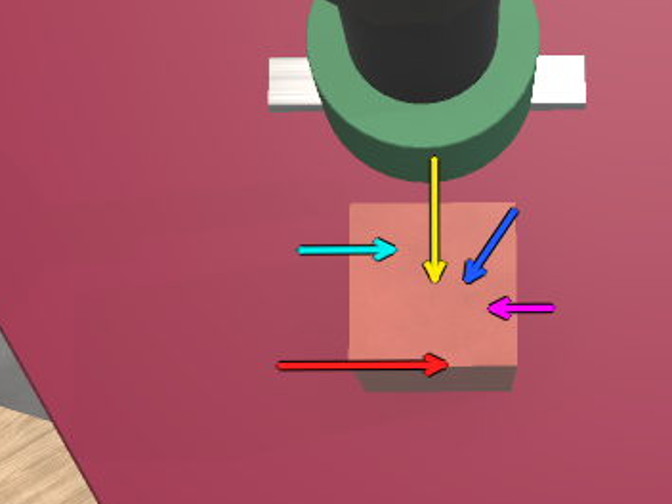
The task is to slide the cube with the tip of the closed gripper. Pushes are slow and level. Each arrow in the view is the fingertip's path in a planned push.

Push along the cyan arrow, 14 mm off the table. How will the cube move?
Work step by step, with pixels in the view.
The push goes from (300, 250) to (392, 249).
In the view, it goes mostly right.
The center of mass is at (435, 303). Projected to the push's height, it's at (437, 313).
The push's line passes above the center of mass.
Pushing right, above the center of mass, turns it clockwise.
Answer: It slides, and turns clockwise by about 20° (seen from above).
